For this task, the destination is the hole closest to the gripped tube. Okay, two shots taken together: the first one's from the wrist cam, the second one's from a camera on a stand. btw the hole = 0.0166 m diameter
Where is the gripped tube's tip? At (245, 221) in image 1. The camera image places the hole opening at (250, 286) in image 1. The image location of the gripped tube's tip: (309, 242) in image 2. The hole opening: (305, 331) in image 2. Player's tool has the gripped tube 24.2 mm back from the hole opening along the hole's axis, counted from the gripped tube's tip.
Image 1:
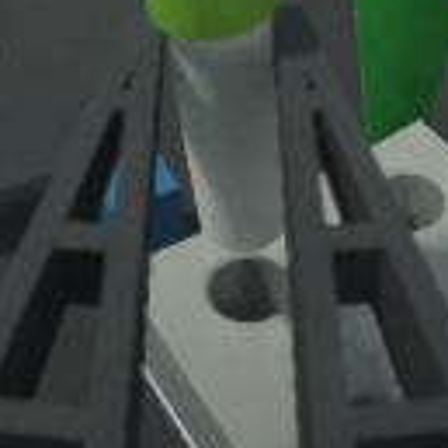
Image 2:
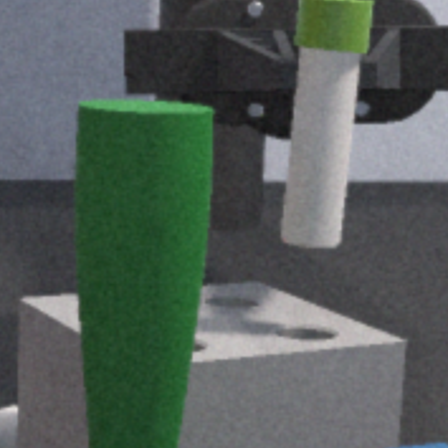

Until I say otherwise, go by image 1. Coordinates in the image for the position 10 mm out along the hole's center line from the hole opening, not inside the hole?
(248, 259)
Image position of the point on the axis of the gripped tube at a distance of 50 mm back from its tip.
(214, 5)
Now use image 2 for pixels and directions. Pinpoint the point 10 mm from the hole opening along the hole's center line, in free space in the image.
(307, 295)
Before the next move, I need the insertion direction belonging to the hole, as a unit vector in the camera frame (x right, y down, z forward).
[-0.05, 0.98, 0.21]
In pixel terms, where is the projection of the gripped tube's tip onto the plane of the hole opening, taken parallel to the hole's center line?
(304, 331)
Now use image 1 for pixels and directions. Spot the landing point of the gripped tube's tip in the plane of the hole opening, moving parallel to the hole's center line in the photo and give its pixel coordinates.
(250, 290)
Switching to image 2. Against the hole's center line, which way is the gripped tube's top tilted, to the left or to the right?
right
